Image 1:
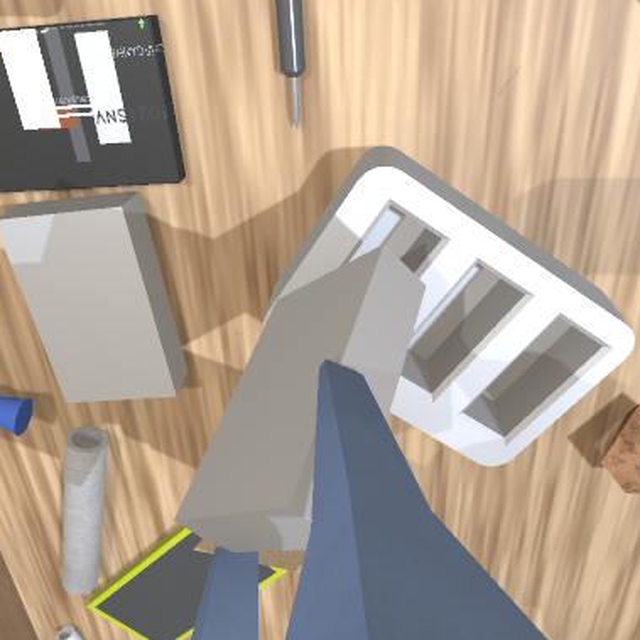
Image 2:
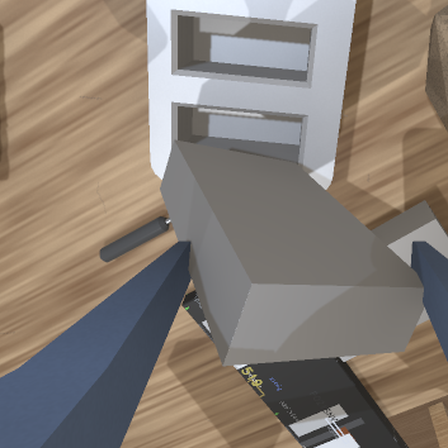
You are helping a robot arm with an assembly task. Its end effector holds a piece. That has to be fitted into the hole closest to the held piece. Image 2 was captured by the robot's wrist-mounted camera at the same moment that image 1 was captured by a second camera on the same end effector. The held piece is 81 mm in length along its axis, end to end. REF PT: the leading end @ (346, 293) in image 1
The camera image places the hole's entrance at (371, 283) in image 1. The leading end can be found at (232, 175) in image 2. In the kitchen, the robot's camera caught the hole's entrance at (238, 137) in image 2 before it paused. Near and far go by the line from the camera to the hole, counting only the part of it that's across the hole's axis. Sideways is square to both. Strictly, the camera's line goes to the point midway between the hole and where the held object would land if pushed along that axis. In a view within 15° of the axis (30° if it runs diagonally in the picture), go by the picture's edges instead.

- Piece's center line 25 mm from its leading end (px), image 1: (322, 354)
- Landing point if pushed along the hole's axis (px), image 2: (239, 157)
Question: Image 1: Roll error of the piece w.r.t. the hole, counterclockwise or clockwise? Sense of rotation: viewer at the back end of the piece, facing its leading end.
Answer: Clockwise
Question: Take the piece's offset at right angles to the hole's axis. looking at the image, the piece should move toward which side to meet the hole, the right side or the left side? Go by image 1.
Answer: the right side
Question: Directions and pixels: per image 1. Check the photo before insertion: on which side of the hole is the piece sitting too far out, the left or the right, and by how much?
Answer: The left, 8.0 mm
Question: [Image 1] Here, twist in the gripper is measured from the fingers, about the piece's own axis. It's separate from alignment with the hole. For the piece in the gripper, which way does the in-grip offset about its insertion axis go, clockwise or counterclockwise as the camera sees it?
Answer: clockwise
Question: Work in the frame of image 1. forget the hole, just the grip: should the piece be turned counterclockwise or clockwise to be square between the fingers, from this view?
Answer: counterclockwise
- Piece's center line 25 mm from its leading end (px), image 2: (254, 205)
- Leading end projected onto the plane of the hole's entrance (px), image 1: (348, 270)
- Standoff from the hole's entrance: 17.8 mm
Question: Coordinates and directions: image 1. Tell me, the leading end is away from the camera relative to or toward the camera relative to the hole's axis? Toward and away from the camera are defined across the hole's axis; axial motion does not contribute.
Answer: Toward
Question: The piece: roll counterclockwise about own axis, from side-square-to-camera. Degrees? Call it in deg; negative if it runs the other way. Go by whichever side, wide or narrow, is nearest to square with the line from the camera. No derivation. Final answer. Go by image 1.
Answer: -31.6
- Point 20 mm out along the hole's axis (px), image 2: (230, 155)
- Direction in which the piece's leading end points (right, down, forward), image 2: [-0.43, -0.34, 0.84]
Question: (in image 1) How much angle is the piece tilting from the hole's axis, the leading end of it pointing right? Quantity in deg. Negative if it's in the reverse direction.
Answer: 13.5
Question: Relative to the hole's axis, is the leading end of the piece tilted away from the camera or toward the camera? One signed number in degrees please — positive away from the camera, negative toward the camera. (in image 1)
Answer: -22.5
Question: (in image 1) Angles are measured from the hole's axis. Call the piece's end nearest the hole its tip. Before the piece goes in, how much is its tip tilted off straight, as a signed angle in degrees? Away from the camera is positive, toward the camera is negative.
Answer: -22.5°
